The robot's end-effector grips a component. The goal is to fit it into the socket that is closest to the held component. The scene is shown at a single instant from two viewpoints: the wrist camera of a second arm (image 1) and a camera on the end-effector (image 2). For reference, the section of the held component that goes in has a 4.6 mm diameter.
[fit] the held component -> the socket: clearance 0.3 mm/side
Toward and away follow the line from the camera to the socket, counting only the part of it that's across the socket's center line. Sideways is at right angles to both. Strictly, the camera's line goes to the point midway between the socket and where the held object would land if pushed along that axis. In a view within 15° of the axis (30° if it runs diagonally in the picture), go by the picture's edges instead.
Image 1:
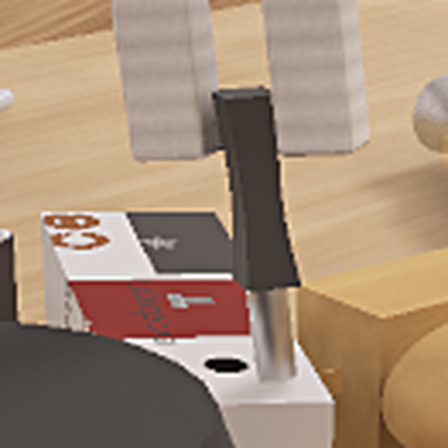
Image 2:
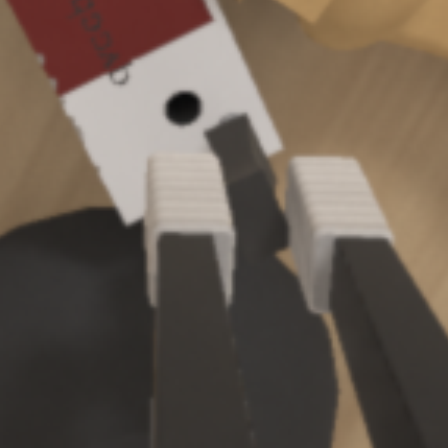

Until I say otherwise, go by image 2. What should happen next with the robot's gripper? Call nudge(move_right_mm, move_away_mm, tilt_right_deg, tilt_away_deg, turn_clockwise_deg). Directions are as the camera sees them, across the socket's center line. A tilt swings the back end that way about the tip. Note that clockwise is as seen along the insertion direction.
nudge(-4.7, -5.9, 5, 9, 0)
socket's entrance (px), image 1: [226, 365]
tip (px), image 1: [277, 377]
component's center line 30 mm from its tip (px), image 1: [245, 105]
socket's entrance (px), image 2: [183, 108]
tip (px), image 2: [233, 128]
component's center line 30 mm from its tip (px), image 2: [255, 213]
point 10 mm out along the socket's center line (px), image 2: [199, 140]
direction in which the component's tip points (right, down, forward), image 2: [-0.04, -0.32, 0.95]
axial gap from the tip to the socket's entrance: 1 mm
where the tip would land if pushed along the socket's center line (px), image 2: [232, 126]
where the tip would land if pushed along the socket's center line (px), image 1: [277, 381]
